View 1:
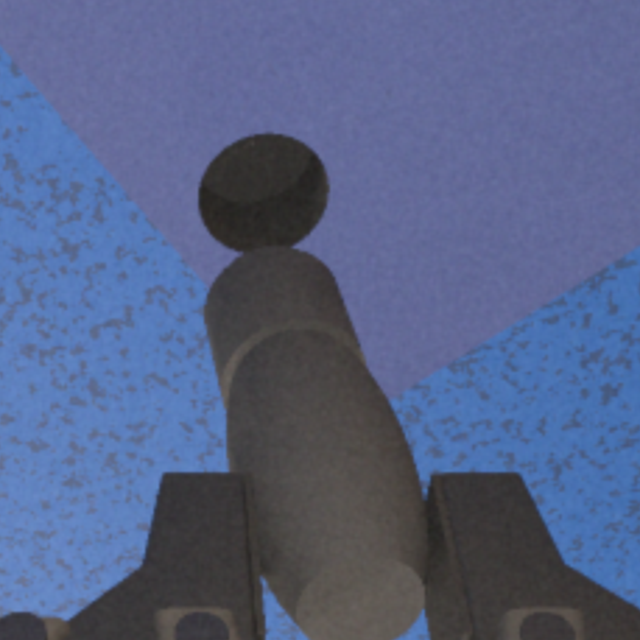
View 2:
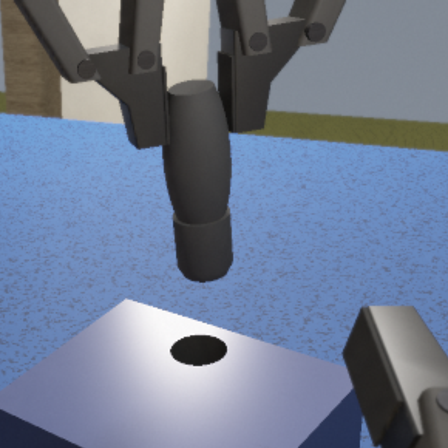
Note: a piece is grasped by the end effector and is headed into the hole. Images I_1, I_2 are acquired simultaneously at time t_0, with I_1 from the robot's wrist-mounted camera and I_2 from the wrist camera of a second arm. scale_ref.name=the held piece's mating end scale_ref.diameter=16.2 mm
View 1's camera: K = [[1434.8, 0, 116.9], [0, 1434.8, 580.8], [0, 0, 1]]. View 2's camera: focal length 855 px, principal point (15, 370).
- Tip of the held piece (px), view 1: (267, 295)
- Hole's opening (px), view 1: (263, 196)
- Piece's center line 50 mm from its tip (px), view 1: (349, 569)
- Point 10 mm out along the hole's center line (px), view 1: (271, 231)
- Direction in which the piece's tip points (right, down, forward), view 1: [-0.08, -0.66, 0.75]
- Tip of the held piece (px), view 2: (205, 271)
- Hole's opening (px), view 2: (198, 349)
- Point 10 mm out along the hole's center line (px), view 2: (197, 323)
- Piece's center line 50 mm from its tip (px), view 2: (192, 106)
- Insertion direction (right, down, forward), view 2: [0.15, 0.82, 0.56]
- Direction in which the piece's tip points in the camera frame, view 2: [0.19, 0.81, 0.56]
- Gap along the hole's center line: 28.4 mm
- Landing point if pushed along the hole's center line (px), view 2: (208, 350)
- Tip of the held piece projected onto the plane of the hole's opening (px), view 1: (244, 186)
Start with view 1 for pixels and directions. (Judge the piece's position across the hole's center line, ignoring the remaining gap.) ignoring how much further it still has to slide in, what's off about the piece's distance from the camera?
it's too close
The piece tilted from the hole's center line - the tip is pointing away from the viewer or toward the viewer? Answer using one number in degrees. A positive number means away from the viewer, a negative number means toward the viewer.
-0.7
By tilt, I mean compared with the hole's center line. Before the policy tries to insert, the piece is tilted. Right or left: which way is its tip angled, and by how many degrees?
Left, 2.3 degrees
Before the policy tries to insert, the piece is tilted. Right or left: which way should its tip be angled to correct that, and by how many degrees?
Right, 2.3 degrees
